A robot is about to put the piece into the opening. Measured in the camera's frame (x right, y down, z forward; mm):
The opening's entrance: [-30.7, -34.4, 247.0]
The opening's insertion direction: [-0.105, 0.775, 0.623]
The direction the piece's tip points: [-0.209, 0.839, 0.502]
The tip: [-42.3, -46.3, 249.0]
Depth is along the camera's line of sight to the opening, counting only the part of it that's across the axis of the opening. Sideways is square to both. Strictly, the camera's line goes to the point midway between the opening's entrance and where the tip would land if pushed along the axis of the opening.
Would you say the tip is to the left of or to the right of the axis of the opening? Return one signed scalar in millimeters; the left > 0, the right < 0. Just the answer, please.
11.4
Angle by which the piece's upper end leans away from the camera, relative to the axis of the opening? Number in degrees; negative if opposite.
7.1
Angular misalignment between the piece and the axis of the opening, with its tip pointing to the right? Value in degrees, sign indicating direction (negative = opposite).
-6.9
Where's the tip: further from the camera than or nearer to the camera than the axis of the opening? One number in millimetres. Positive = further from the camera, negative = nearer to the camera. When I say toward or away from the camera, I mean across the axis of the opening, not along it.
10.4
